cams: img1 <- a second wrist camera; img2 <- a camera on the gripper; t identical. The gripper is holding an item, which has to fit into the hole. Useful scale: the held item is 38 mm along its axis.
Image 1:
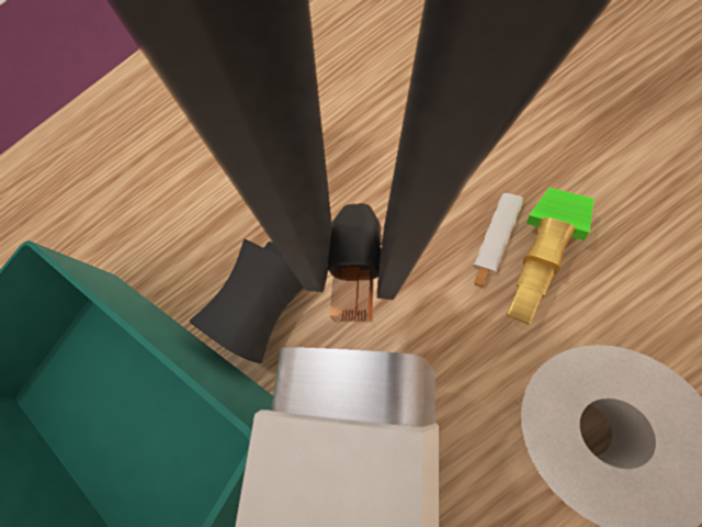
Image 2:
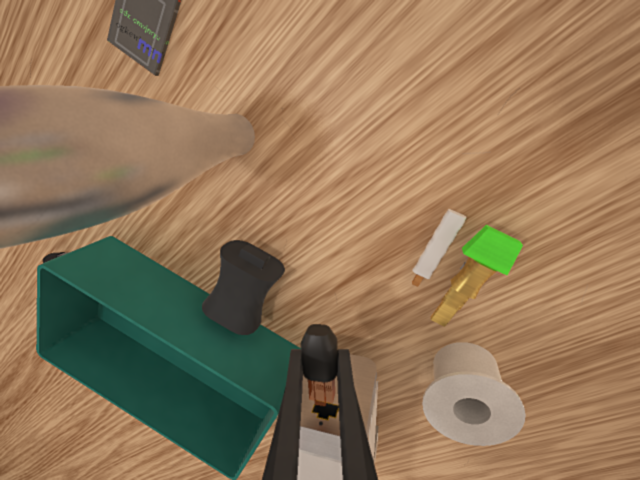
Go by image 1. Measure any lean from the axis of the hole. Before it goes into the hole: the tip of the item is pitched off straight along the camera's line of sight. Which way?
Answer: Toward the lens
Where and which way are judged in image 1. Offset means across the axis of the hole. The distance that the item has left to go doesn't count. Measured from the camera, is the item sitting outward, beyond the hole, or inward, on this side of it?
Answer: Inward
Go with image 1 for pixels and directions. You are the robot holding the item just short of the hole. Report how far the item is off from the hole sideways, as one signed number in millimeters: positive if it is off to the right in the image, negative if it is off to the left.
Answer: -1.4 mm
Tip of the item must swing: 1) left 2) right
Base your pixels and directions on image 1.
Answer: 1
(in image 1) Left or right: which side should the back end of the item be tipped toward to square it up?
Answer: Right
